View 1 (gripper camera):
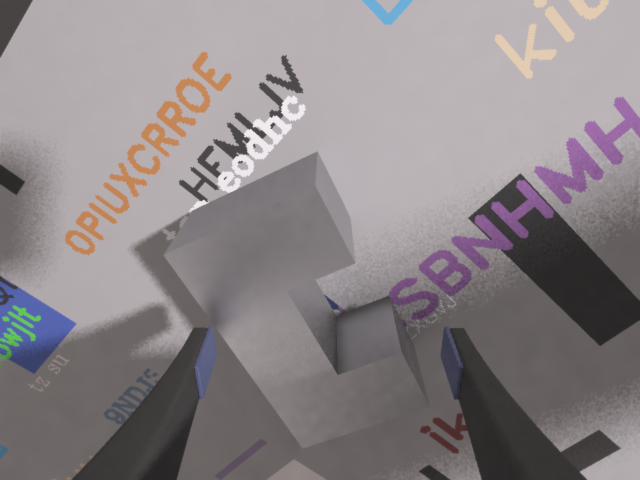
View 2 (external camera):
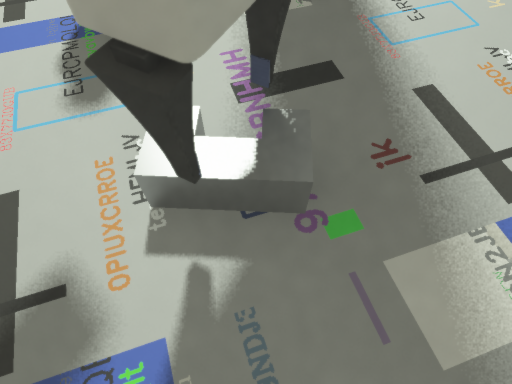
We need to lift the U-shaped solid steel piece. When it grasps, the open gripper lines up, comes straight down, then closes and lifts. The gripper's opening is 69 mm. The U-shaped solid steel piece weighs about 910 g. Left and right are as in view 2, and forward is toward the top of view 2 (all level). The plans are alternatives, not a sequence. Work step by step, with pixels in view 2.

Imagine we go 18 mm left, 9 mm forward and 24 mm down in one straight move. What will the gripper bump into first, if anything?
Path of the gripper's tip: (228, 124) to (202, 141)
Height above the table: 38 mm to 14 mm
After 7 mm, a finger hits the U-shaped solid steel piece at (176, 170).
Answer: The U-shaped solid steel piece

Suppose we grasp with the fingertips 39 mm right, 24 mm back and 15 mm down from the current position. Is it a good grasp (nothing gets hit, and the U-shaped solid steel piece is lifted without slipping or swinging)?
Open fingertips: (273, 230) and (326, 134)
Their height above the table: 22 mm
Way in: clear.
The fingers overlap it by 11 mm from their tips.
They meet a corner or a slope.
That's too steep for friction to hold.
Answer: No.

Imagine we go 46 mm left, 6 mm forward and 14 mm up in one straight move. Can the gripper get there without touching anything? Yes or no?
Path of the gripper's tip: (228, 124) to (136, 97)
Height above the table: 38 mm to 51 mm
Nothing is in the way.
Answer: Yes
